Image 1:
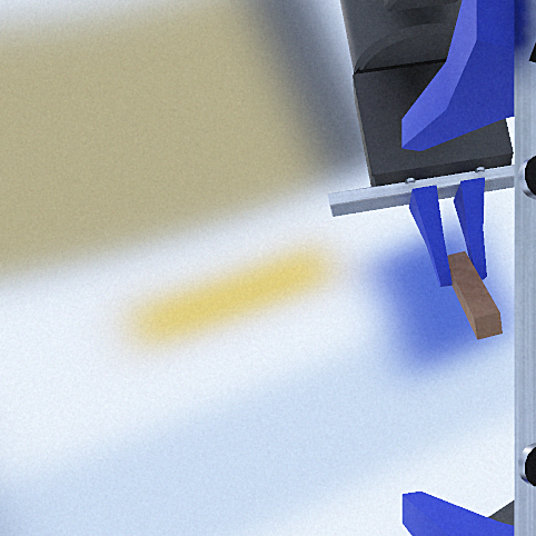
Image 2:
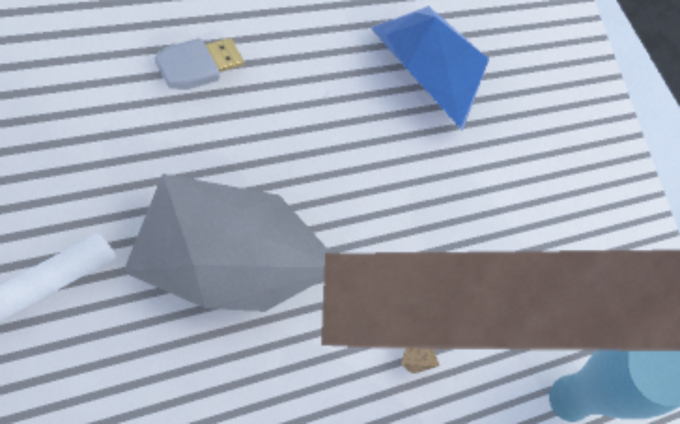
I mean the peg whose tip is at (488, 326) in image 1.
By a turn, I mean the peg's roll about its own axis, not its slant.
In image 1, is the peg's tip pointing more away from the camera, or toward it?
toward
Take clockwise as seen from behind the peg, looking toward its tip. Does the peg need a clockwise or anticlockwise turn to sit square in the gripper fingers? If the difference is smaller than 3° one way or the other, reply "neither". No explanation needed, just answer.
anticlockwise
